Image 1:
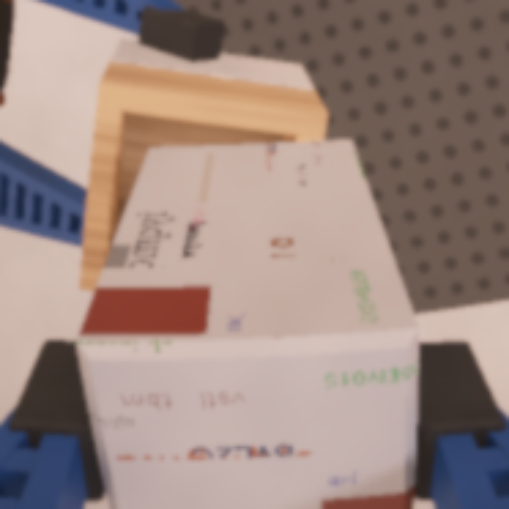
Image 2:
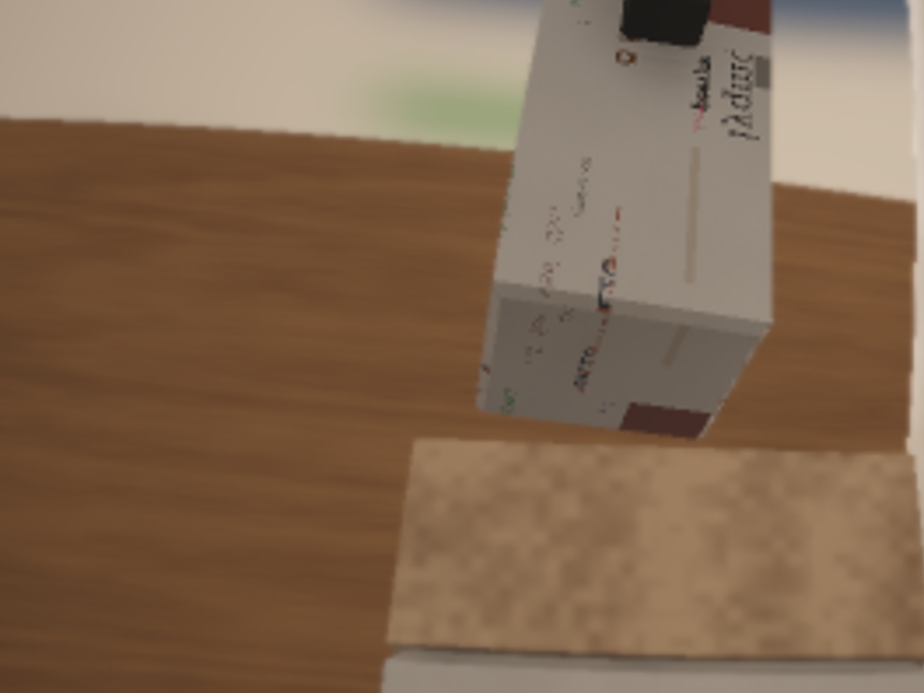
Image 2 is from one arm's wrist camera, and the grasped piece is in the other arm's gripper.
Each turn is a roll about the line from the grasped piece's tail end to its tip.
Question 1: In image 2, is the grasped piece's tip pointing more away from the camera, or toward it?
Toward

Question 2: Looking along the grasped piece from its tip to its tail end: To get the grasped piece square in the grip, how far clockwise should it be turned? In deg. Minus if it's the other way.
-3
